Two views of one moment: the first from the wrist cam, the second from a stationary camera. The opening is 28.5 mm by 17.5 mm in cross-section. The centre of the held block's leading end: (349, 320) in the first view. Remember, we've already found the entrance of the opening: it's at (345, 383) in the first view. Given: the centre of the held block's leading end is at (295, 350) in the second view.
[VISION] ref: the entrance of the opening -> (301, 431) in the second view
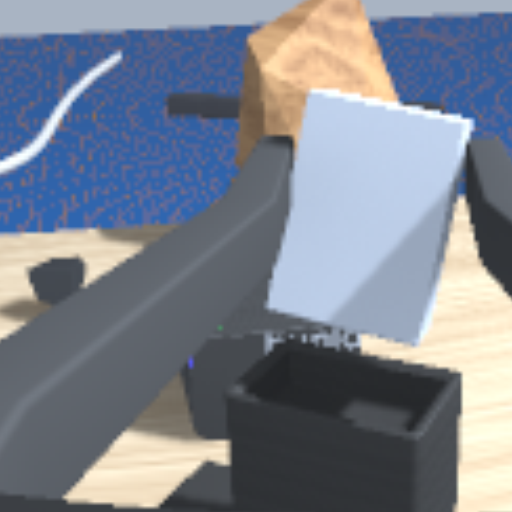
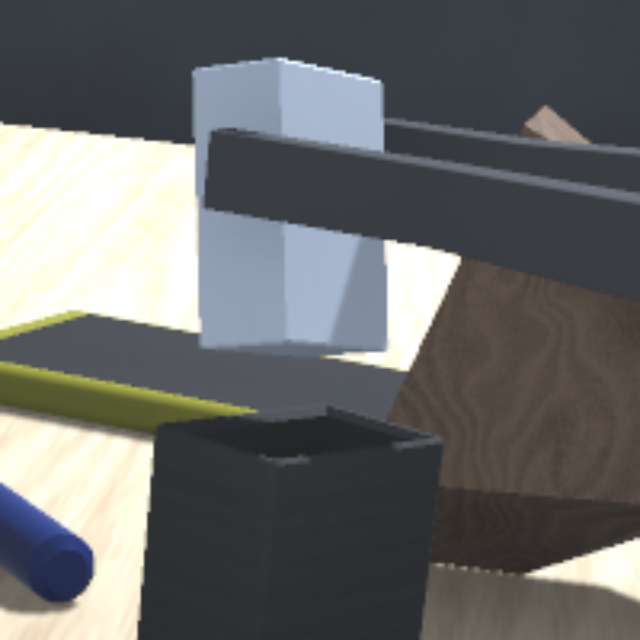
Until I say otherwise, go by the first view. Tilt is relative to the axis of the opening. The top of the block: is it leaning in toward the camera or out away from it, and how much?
Out away from the camera, 12 degrees
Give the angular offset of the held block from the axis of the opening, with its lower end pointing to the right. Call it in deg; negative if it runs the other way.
-12
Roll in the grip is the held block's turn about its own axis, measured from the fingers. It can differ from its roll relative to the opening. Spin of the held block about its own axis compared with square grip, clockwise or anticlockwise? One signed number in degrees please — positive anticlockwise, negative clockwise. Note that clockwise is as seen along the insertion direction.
-11
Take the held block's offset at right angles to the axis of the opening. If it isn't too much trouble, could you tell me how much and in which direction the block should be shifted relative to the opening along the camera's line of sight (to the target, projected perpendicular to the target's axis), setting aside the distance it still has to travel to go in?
2.2 mm toward the camera
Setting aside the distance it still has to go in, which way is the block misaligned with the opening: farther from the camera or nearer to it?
Farther
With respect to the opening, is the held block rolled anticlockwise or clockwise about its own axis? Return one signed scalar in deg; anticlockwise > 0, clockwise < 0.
+10
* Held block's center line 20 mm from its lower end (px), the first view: (374, 197)
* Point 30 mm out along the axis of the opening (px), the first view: (344, 206)
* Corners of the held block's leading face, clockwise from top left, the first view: (265, 309), (288, 295), (429, 329), (417, 347)
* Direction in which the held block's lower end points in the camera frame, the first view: [-0.20, 0.98, -0.03]
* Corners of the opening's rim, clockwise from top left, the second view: (175, 426), (327, 407), (425, 436), (274, 457)
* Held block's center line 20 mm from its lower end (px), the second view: (291, 191)
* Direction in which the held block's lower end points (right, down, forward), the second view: [0.02, 1.00, 0.07]
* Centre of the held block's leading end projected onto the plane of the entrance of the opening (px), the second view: (287, 427)
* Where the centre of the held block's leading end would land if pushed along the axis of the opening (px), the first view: (349, 376)
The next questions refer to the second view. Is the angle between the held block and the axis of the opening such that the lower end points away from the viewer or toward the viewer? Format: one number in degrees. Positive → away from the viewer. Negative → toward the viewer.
-15
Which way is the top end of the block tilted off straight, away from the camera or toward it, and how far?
Away from the camera, 15 degrees
